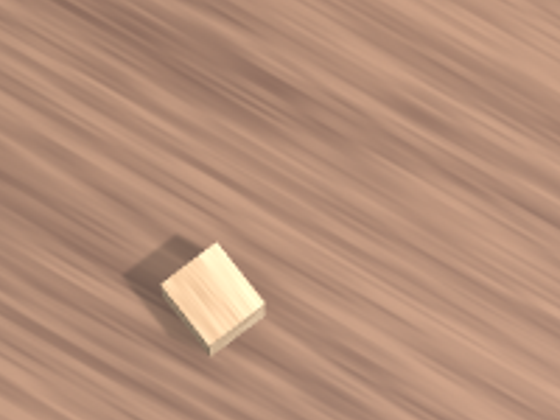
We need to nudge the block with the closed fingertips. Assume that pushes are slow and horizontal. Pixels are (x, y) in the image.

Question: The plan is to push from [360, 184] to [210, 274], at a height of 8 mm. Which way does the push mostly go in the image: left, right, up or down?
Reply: left

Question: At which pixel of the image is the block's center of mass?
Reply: [213, 300]

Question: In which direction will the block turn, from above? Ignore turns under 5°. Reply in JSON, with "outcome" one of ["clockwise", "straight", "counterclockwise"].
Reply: {"outcome": "counterclockwise"}
